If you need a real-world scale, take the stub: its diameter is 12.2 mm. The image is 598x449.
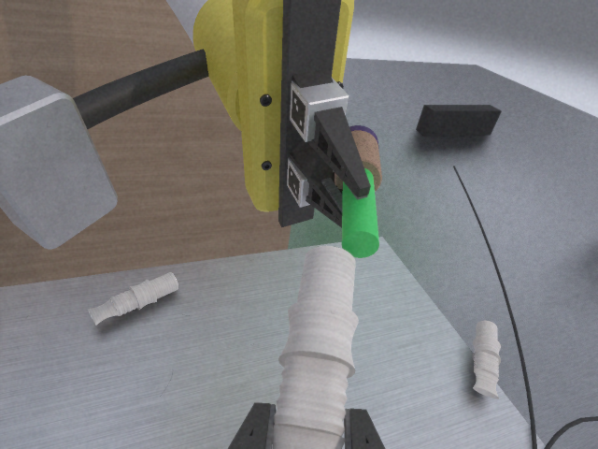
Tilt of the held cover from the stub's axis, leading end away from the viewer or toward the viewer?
toward
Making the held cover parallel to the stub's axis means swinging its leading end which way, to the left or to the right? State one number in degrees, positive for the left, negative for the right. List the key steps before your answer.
Leading end at (330, 260)
50 mm back along its center line: (309, 422)
If it were straight, that would be at (322, 413)
The difference has a component of 15.3 px to the left
At about 4.05 px/mm, that's 15.3 / 4.05 = 3.8 mm
Its rear end leans asin(3.8 / 50) = 4° that way, so its leading end points to the right
Final answer: 4
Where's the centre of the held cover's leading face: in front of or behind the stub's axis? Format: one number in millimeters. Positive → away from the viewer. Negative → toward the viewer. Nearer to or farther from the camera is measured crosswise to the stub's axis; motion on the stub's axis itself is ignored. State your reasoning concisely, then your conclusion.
Leading end at (330, 260), stub at (360, 245)
Gap along the axis ≈ 1.6 mm
Pushed straight on, it lands at (330, 257)
Its miss has a component of 12.6 px away from the viewer
Scale that way ≈ 2.12 px/mm
Offset = 12.6 / 2.12 = 5.9 mm
Final answer: 5.9
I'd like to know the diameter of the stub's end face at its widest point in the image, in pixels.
38 px
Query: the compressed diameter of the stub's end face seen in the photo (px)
27 px
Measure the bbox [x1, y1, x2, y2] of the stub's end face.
[341, 231, 379, 258]
